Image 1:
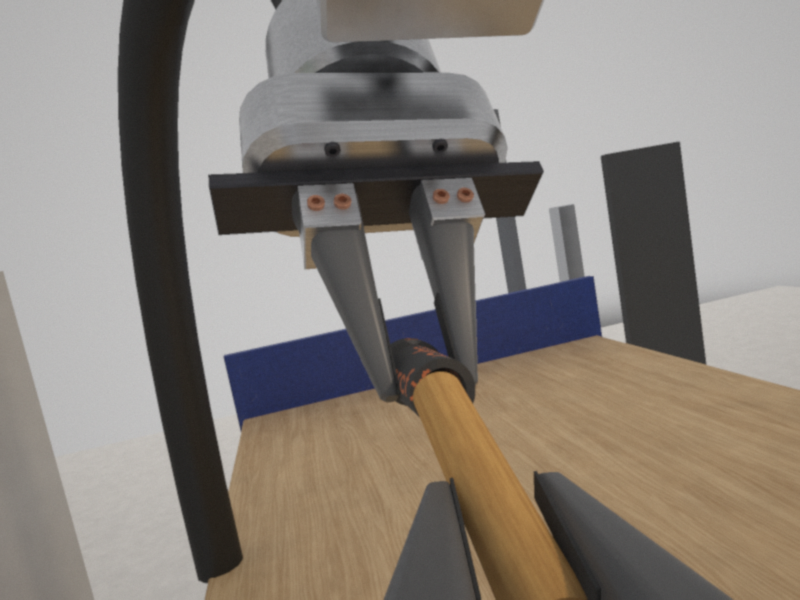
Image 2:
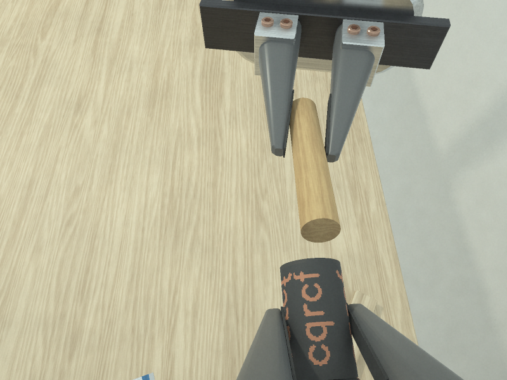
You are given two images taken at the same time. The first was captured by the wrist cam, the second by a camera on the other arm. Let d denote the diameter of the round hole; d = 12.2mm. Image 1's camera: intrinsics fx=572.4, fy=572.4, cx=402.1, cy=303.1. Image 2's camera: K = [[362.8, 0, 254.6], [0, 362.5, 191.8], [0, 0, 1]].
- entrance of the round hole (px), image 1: (443, 392)
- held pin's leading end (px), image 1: (437, 394)
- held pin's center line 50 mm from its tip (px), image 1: (521, 561)
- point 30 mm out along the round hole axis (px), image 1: (488, 420)
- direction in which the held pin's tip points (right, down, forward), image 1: [-0.19, -0.35, 0.92]
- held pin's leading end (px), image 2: (320, 230)
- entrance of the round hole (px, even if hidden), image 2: (309, 266)
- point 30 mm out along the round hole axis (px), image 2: (298, 173)
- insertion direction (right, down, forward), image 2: [0.05, 0.90, -0.43]
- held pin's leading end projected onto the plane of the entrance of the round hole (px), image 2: (325, 263)
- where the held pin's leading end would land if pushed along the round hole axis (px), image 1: (426, 387)

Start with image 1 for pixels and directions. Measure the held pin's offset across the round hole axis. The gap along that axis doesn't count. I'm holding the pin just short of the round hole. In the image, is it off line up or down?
up

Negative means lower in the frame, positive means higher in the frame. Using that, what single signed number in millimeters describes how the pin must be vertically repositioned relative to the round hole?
-1.4 mm

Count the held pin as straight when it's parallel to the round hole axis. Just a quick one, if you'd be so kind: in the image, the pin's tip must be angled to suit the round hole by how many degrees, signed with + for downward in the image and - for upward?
+18°

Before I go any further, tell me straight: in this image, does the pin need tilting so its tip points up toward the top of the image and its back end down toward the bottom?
No

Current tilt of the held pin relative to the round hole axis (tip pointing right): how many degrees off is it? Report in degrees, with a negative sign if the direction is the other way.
1
